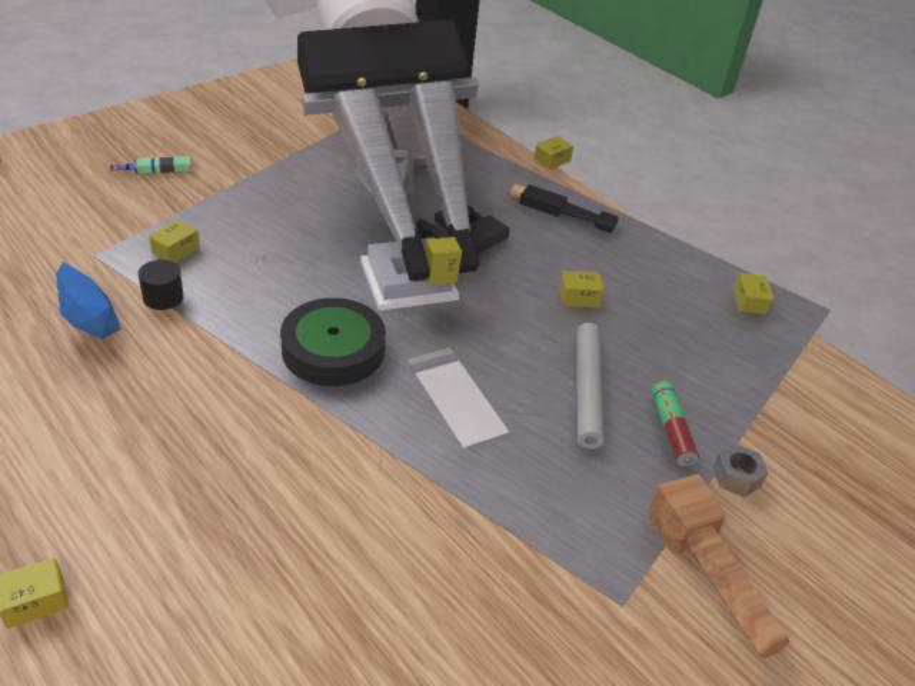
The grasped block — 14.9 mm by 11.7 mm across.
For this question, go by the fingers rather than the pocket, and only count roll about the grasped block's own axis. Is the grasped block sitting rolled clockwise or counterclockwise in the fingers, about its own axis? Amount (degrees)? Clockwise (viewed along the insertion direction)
0°

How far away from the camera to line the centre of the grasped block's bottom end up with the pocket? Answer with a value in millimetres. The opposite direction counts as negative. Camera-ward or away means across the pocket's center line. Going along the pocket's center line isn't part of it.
14.0

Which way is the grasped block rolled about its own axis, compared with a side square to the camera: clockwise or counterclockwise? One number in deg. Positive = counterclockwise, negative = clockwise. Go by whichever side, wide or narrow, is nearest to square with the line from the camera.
22
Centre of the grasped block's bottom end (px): (439, 277)
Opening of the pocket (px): (410, 263)
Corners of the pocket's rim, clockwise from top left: (391, 257), (422, 253), (429, 269), (397, 273)
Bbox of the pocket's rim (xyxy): [391, 253, 429, 273]
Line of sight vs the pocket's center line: 52°
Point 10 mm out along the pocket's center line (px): (411, 248)
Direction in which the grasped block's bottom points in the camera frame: [-0.14, 0.73, 0.67]
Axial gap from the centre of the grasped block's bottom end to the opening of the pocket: 3.4 mm
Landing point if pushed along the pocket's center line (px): (438, 282)
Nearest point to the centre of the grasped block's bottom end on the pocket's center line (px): (410, 258)
